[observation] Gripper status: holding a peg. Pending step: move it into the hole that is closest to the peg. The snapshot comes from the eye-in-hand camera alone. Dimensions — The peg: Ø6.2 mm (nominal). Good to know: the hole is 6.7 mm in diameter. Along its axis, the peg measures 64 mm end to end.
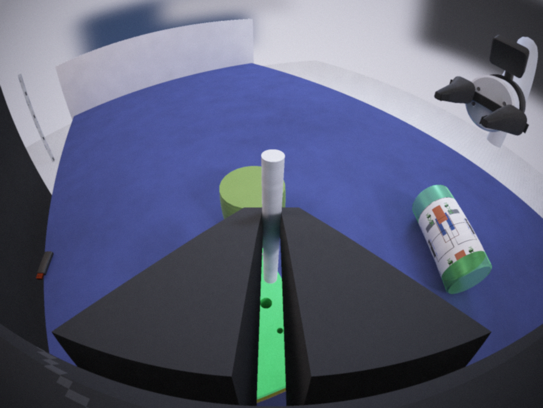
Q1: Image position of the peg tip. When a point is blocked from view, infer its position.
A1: (270, 277)
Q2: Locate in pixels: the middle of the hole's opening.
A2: (266, 303)
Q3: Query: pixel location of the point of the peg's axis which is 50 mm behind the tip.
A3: (272, 195)
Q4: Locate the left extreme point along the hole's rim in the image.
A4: (259, 303)
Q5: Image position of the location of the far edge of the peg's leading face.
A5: (270, 272)
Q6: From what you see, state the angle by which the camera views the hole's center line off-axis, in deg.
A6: 23°
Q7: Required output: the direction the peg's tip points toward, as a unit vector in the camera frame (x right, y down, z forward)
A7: [-0.01, 0.73, 0.69]
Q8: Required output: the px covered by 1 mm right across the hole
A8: 1.8
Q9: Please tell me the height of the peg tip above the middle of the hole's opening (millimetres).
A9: 27 mm
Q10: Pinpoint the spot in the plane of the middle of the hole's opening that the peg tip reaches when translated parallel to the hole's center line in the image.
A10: (270, 300)
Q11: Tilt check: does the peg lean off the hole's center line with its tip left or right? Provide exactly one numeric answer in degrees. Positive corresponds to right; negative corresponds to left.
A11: -1
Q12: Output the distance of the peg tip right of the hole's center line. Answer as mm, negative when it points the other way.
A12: +2
